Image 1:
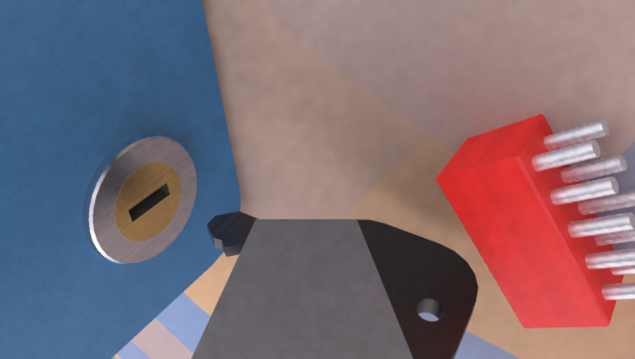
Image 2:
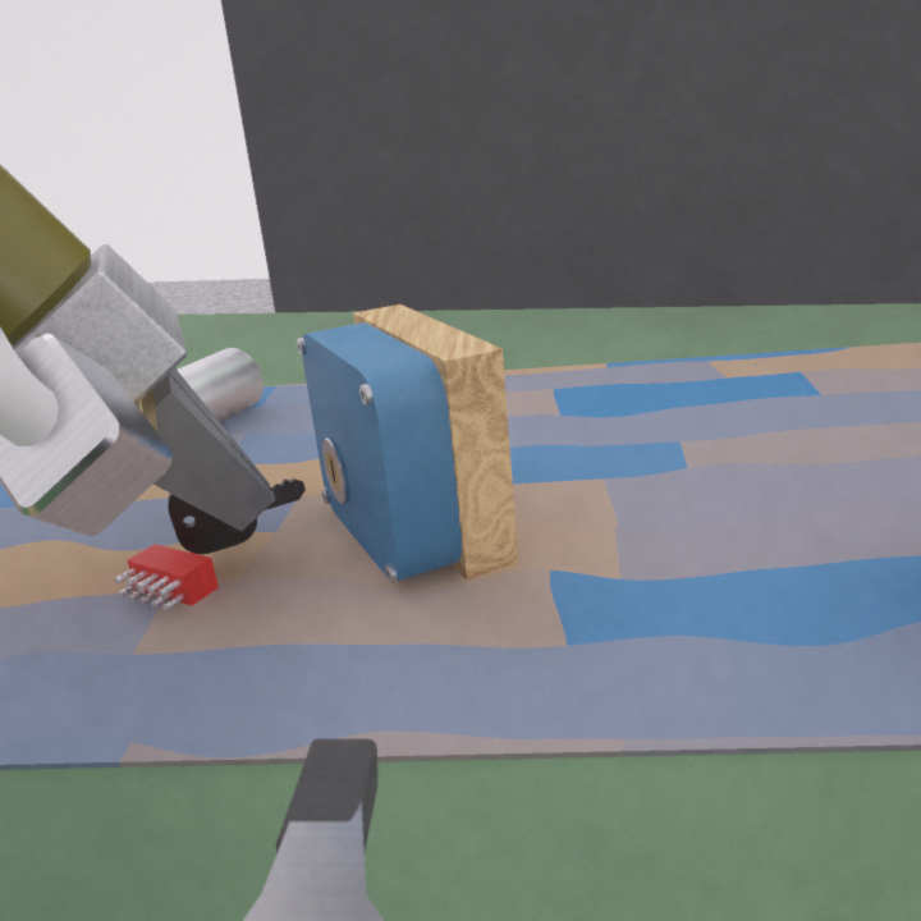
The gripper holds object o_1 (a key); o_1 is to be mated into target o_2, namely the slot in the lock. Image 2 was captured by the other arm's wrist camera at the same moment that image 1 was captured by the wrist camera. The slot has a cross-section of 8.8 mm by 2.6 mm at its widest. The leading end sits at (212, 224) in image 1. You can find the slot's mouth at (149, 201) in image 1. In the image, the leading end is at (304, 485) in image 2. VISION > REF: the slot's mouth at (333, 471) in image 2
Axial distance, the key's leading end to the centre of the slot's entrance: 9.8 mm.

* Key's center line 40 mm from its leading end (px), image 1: (429, 317)
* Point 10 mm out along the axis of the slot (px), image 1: (190, 220)
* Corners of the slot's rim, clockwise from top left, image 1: (128, 210), (166, 182), (169, 194), (132, 222)
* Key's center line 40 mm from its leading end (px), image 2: (188, 520)
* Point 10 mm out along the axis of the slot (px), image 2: (305, 478)
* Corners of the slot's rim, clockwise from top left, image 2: (330, 458), (332, 460), (336, 484), (333, 481)
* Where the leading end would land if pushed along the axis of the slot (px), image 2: (331, 478)
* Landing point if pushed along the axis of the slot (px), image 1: (172, 207)
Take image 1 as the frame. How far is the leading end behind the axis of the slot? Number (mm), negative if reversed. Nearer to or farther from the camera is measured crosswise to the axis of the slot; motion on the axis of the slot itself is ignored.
6.0
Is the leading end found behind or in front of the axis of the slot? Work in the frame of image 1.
Behind
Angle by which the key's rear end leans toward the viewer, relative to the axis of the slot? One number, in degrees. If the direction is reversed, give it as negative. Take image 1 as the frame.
-6.8
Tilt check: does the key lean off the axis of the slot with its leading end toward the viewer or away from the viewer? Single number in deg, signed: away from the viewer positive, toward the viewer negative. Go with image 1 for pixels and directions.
-6.8
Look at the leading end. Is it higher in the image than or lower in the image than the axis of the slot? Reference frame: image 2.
Lower
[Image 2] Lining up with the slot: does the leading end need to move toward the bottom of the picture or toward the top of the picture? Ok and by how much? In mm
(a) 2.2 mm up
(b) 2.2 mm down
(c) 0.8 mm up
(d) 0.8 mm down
a
